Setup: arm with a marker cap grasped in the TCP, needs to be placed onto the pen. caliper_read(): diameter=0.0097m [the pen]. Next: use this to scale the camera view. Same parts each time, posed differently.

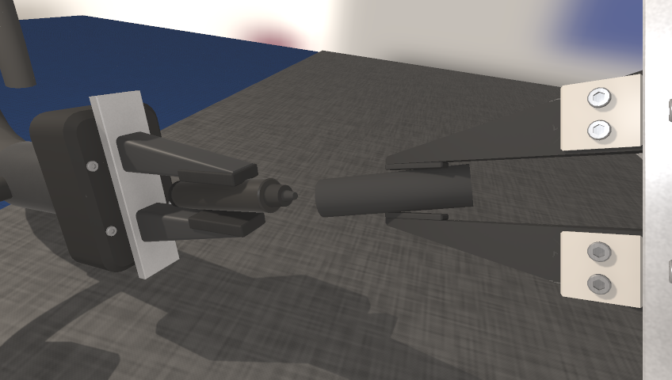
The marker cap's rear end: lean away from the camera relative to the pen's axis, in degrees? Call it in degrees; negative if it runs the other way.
21
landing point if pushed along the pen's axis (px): (299, 198)

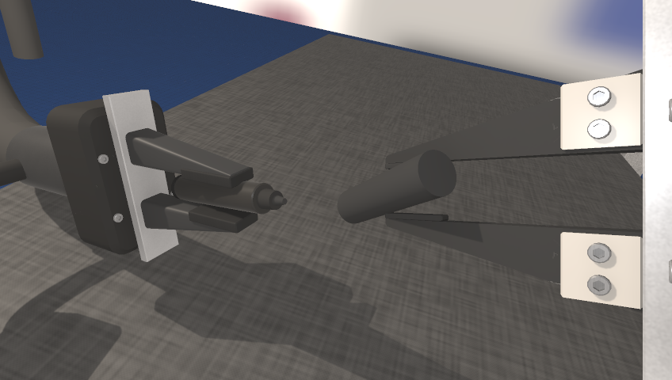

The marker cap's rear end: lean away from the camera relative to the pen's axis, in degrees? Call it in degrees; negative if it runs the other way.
-26
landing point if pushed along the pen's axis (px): (302, 200)

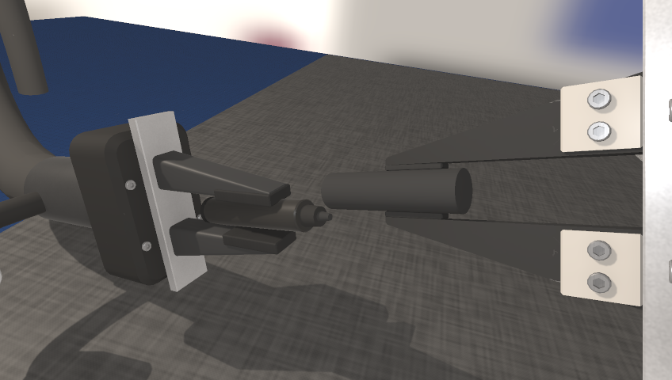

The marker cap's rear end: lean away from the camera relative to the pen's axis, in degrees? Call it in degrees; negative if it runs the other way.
0
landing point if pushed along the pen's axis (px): (324, 190)

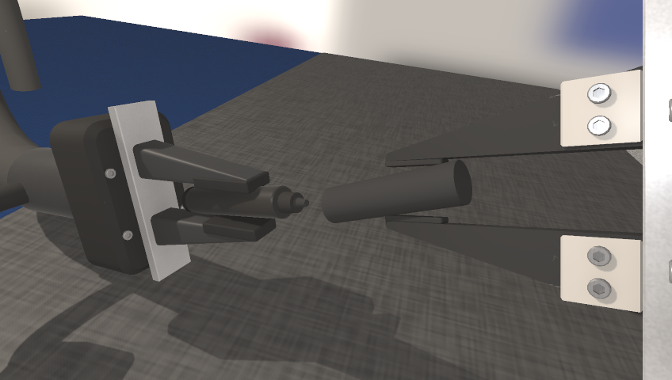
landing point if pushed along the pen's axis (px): (309, 204)

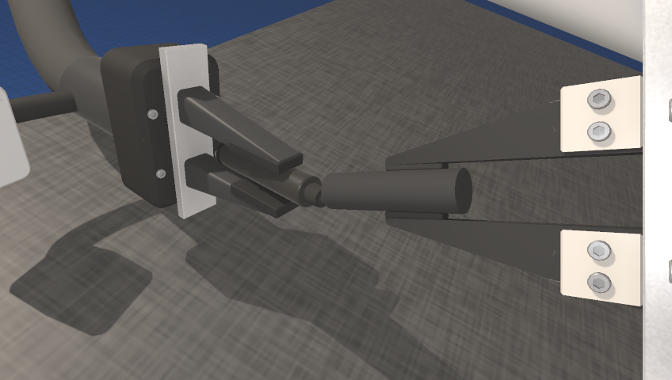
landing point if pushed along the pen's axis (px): (328, 189)
